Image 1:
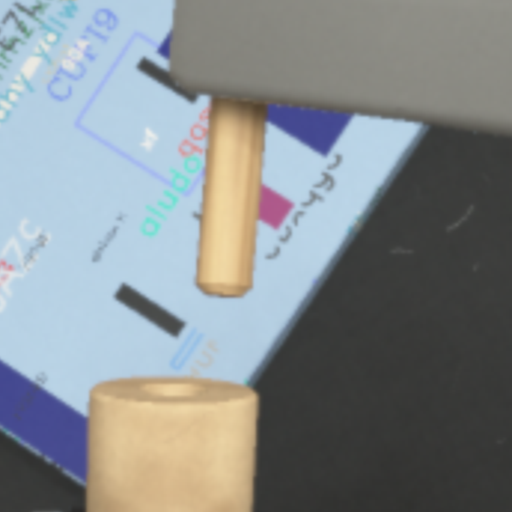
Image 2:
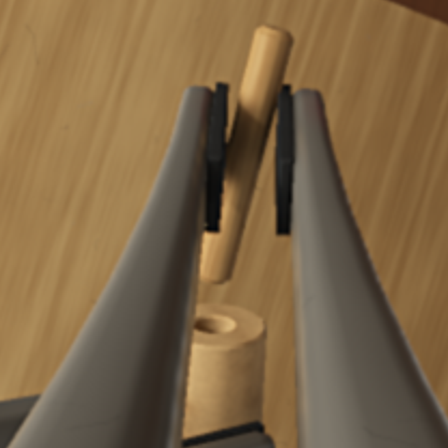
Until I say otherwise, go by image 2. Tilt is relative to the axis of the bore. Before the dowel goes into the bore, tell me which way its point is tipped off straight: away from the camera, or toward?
Toward
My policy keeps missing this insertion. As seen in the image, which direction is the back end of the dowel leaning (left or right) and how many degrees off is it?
Right, 12 degrees
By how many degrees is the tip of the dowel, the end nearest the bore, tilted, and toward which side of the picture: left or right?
12° to the left
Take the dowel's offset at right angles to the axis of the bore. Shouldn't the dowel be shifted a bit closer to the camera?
No
